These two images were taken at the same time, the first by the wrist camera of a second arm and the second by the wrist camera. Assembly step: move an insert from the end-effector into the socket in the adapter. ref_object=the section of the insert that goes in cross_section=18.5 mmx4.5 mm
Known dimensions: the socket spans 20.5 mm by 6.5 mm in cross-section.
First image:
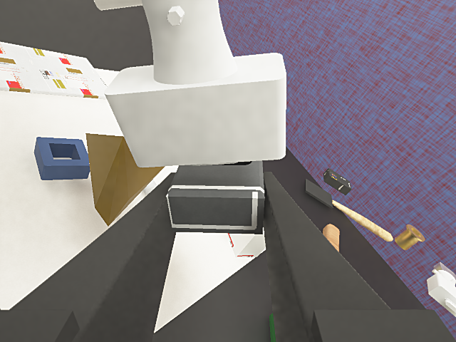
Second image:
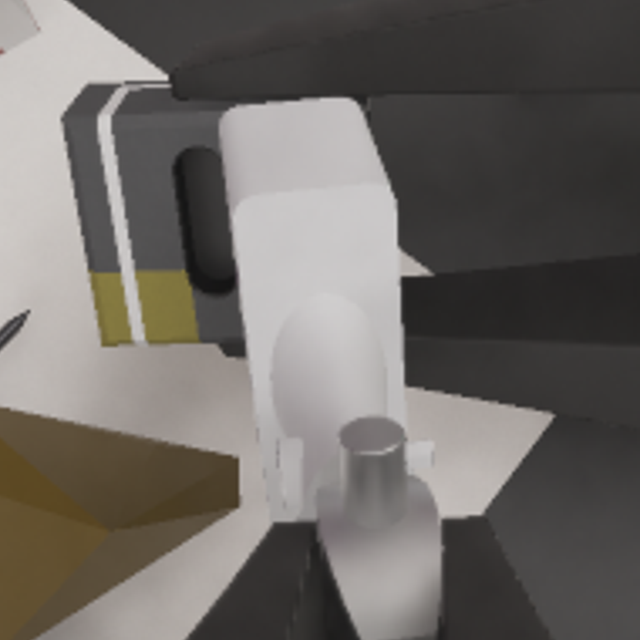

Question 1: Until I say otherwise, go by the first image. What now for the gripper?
Swing the insert's back end 6° right and 9° away from the camera, pivoting on its tip. Shift the insert 4.0 mm right and 12.5 mm away from the camera. Then guide it straight in.
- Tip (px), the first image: [213, 160]
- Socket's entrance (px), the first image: [224, 160]
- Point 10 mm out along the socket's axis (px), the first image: [224, 136]
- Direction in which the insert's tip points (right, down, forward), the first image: [0.12, 0.73, 0.67]
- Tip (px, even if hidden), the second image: [300, 260]
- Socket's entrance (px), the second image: [206, 225]
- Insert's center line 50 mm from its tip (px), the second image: [353, 486]
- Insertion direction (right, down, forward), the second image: [0.00, -0.53, 0.85]
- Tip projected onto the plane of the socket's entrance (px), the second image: [305, 239]
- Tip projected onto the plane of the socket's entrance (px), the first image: [215, 178]
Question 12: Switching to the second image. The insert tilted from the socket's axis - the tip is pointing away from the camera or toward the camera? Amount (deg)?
Toward, 1°
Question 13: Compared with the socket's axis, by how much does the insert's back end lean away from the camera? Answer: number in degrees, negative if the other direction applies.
1
